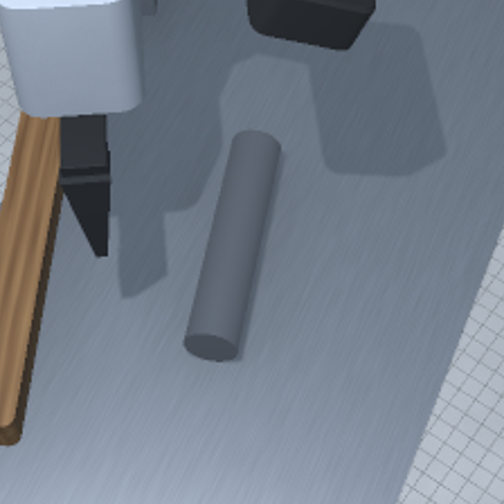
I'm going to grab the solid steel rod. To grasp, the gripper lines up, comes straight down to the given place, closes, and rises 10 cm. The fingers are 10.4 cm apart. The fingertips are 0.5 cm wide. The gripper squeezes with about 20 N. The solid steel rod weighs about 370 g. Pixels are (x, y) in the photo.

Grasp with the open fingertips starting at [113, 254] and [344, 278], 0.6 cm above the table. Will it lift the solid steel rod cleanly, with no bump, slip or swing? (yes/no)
yes
